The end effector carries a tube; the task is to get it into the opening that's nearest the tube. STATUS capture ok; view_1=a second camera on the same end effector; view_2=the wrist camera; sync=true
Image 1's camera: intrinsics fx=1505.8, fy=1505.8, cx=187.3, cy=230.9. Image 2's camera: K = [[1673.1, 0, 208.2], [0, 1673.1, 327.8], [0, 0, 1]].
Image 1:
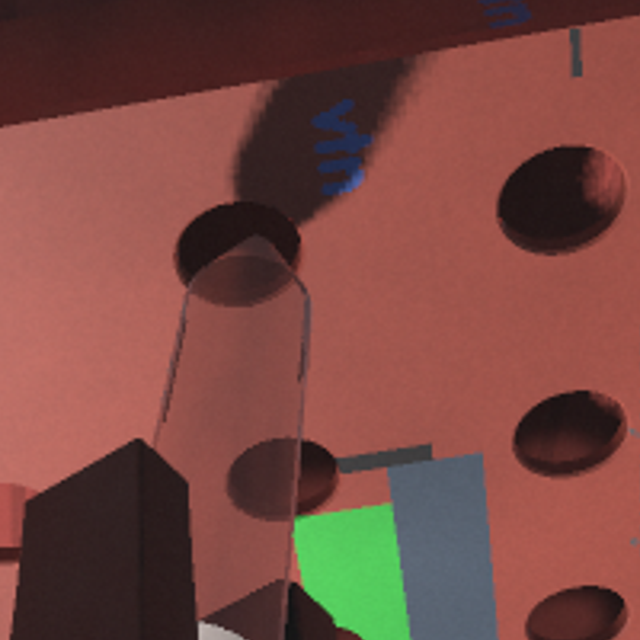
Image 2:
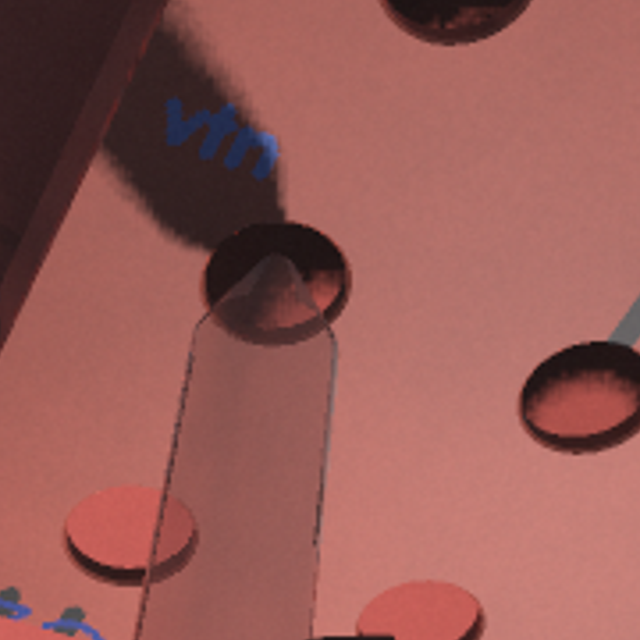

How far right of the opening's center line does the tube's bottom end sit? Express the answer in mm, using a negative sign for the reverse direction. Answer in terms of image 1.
1.8
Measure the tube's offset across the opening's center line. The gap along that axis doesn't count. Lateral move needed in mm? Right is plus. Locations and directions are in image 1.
-1.8 mm
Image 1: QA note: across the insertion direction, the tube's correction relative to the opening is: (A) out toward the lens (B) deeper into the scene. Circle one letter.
B
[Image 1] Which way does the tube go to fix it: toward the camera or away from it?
Away from the camera, 0.9 mm.
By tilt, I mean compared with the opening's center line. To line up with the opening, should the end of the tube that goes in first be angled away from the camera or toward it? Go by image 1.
toward
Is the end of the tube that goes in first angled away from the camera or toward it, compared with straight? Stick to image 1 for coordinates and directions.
away
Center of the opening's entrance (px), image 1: (239, 255)
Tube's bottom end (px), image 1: (257, 248)
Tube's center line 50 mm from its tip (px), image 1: (201, 608)
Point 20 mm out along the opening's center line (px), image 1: (255, 387)
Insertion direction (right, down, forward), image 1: [-0.04, -0.59, 0.81]
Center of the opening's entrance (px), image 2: (275, 284)
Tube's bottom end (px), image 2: (277, 268)
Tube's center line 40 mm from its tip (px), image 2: (225, 623)
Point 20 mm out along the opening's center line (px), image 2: (293, 426)
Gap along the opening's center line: 0.4 mm
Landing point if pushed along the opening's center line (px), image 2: (276, 265)
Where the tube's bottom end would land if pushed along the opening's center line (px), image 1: (256, 246)
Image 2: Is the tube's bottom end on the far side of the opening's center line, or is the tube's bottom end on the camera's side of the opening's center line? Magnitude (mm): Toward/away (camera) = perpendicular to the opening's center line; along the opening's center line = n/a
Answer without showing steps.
Camera's side, 2.0 mm
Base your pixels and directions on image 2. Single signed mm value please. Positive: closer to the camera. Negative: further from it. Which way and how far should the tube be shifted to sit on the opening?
-2.0
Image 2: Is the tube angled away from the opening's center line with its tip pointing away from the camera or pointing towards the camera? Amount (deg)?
Towards, 4 degrees
